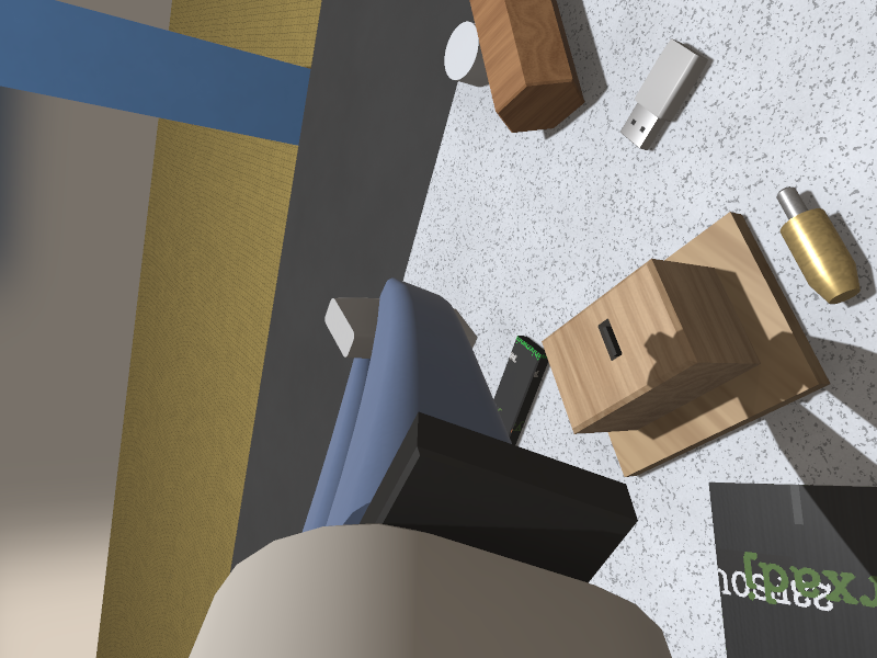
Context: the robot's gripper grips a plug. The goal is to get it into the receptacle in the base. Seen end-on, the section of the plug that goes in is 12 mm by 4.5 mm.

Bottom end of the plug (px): (463, 329)
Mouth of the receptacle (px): (609, 339)
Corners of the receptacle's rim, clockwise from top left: (597, 325), (608, 317), (622, 354), (611, 361)
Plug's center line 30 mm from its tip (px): (356, 327)
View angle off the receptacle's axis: 41°
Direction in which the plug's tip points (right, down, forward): [0.83, 0.02, 0.56]
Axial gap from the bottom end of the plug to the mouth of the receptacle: 58.9 mm
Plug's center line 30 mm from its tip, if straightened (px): (357, 324)
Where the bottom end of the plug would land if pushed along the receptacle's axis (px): (622, 337)

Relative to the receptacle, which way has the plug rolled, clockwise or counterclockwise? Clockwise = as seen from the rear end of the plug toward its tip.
Counterclockwise

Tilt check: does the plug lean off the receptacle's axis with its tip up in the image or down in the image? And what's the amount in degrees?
Up, 1°

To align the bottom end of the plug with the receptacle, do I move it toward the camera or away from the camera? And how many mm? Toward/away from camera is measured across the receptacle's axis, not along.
Away, 4.6 mm

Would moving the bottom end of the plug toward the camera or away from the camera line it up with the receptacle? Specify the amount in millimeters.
Away, 4.6 mm

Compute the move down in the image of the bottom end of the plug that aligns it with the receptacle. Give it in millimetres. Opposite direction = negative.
+0.9
